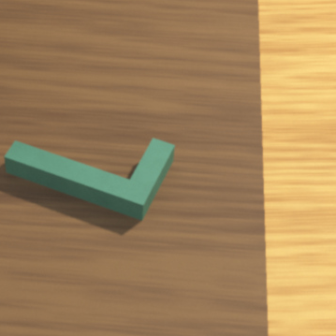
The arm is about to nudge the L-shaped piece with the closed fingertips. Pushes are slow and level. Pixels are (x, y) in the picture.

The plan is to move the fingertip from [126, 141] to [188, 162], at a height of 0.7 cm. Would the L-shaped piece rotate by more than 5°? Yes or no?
Yes

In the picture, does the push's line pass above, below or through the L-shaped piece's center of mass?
Above it

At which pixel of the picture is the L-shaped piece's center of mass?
[98, 176]

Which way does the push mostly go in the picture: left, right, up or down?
right
